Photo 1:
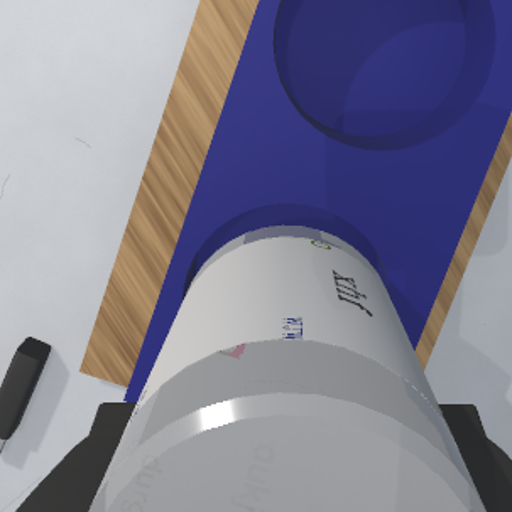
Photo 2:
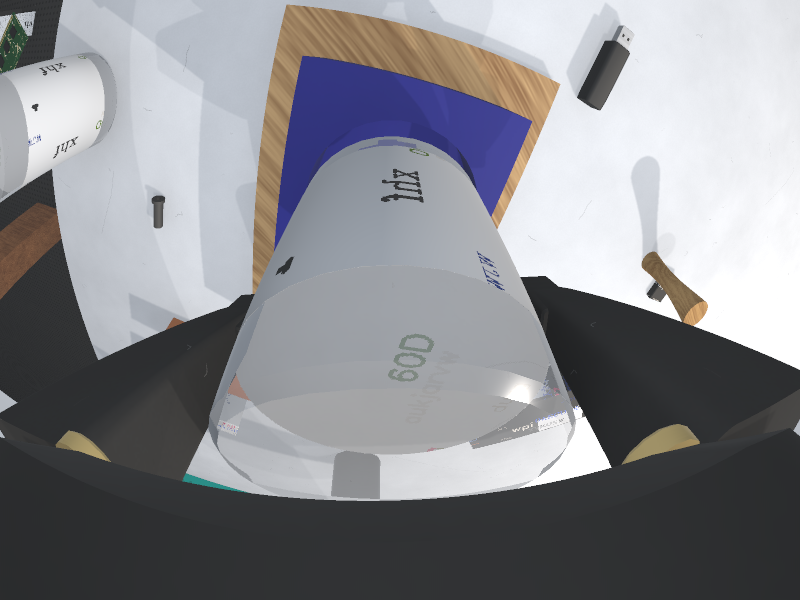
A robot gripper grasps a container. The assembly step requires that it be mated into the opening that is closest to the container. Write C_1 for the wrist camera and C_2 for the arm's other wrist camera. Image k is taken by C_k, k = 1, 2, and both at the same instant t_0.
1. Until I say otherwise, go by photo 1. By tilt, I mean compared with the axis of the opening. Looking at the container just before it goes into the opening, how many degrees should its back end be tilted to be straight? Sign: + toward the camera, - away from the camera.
-2°
